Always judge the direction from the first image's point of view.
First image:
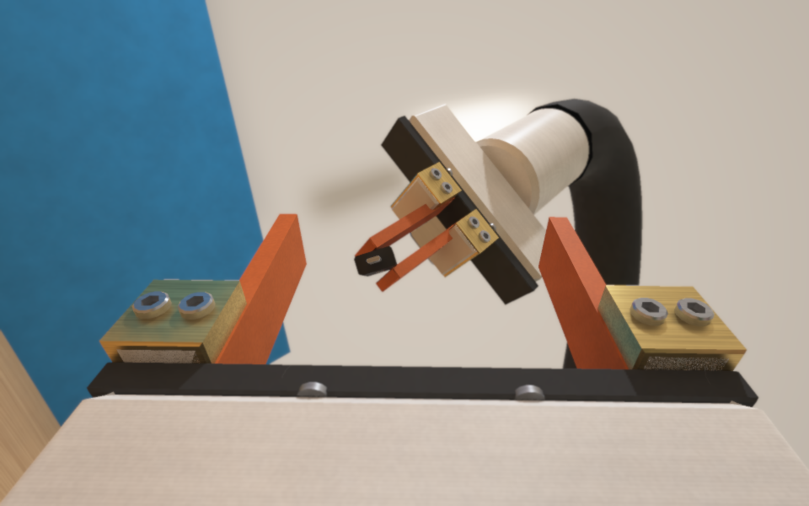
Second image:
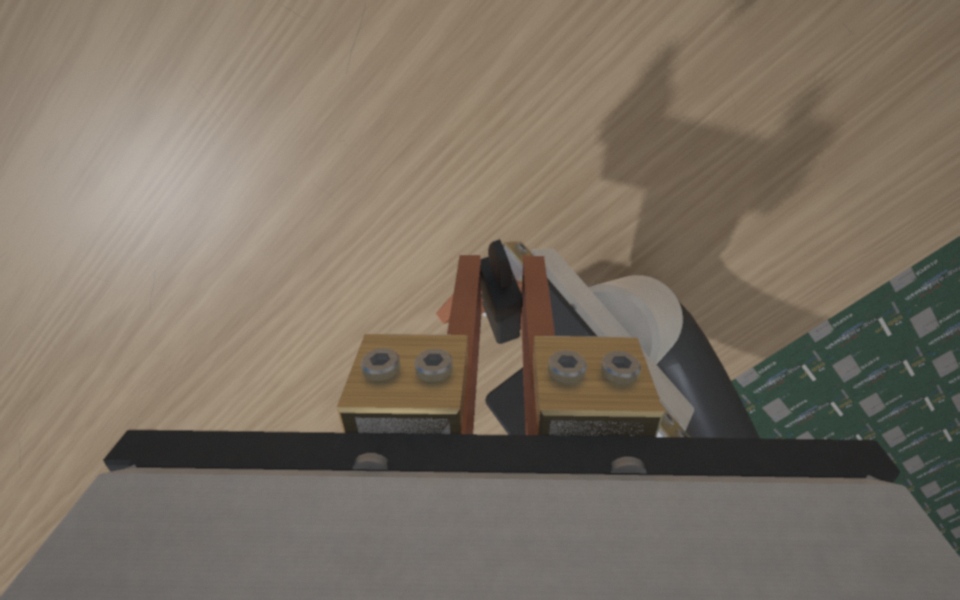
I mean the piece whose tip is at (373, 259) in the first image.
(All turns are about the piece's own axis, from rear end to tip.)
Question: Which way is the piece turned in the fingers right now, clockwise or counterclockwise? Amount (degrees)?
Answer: clockwise, 20°
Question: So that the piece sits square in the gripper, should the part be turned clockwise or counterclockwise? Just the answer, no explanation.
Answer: counterclockwise
